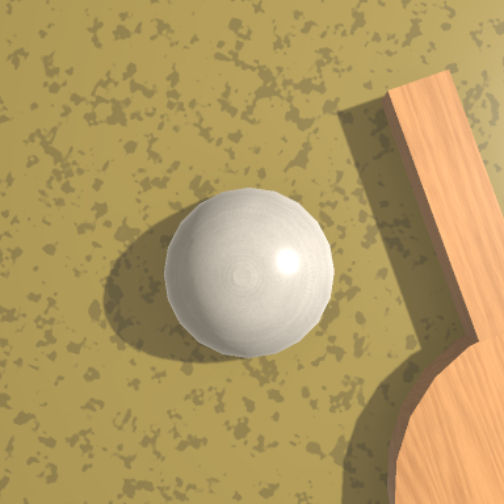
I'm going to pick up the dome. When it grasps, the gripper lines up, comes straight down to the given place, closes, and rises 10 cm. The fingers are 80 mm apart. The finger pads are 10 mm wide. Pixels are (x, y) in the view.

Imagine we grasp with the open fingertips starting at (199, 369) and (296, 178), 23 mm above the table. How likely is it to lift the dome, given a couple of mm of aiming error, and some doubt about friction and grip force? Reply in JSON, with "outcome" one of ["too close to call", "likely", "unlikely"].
{"outcome": "unlikely"}
